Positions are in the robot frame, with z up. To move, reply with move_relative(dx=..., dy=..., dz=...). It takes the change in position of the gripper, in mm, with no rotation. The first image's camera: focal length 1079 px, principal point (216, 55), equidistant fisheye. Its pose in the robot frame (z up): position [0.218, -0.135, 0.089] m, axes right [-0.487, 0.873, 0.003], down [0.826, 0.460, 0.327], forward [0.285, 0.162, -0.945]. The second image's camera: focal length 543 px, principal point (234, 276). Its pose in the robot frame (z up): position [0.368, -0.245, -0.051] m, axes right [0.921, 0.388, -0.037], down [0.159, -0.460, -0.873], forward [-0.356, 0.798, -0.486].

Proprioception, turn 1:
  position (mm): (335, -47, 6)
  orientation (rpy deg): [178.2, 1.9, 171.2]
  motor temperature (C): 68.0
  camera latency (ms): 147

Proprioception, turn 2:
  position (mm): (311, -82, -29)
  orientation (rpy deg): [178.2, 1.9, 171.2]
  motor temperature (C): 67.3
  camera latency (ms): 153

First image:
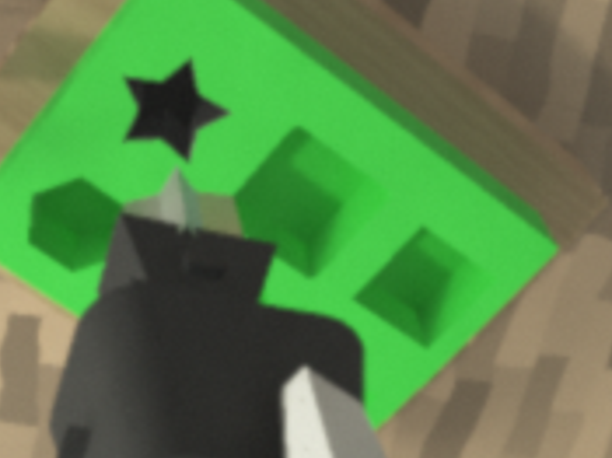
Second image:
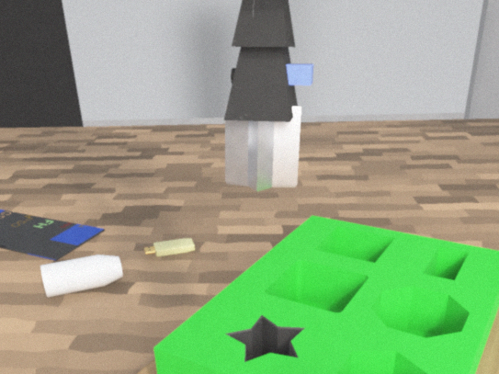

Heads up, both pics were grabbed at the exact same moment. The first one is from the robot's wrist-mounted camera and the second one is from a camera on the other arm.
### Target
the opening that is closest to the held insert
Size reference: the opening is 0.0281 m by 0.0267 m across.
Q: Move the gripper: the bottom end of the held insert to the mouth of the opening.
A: move_relative(dx=2, dy=-3, dz=-57)
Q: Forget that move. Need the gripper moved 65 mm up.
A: move_relative(dx=0, dy=0, dz=65)
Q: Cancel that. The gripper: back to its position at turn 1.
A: move_relative(dx=24, dy=35, dz=35)
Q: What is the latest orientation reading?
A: [178.2, 1.9, 171.2]
